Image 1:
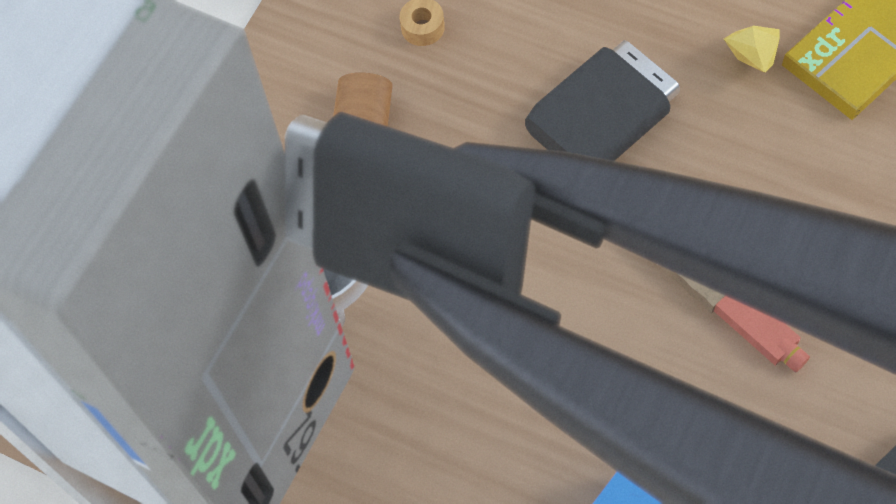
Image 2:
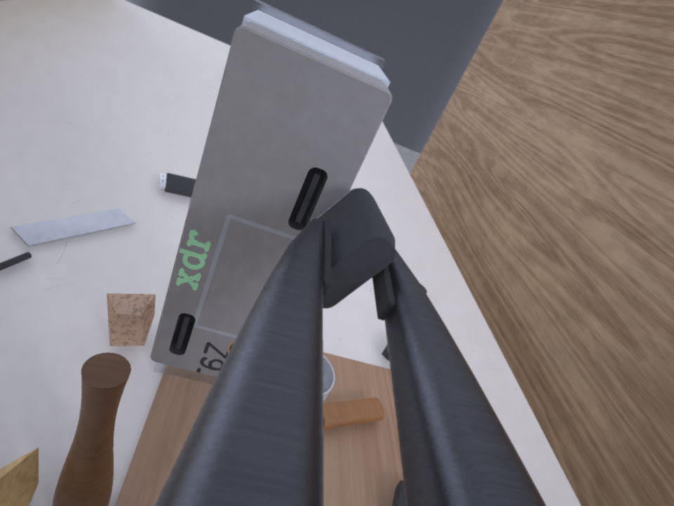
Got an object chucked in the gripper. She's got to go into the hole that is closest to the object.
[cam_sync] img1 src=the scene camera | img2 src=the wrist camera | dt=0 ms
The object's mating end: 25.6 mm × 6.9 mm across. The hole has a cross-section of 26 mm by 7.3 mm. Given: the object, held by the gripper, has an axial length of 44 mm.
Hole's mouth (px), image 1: (255,224)
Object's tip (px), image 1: (294,178)
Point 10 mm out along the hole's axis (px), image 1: (304,246)
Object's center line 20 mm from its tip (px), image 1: (393,213)
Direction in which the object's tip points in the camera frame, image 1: [-0.89, -0.32, 0.32]
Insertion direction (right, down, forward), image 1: [-0.89, -0.39, 0.23]
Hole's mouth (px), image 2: (307,200)
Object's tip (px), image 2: (334,214)
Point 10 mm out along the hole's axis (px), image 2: (306,212)
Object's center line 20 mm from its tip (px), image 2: (340,237)
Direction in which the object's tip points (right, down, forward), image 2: [-0.10, -0.46, 0.88]
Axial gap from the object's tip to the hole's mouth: 1.5 mm
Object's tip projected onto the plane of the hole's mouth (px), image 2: (334,212)
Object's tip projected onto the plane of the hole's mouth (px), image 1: (287,175)
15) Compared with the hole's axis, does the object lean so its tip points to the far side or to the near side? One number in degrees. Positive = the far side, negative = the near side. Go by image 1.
5
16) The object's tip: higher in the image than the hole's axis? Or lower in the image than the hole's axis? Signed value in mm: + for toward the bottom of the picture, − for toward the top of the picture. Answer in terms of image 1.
-10.2
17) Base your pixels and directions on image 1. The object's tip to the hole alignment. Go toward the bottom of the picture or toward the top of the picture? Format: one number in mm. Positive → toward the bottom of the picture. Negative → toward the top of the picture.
10.2
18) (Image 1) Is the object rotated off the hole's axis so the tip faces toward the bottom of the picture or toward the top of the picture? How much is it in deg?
4° down
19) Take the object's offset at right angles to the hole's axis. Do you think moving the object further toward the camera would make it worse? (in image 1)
No
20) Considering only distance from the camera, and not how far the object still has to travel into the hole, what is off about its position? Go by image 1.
It is too far from the camera
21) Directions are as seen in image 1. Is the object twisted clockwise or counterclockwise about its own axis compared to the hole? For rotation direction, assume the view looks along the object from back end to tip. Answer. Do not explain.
Clockwise
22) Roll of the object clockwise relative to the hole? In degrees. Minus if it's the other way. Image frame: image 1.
28
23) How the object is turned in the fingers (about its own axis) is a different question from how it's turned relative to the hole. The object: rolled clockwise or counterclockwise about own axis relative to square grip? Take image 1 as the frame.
Clockwise
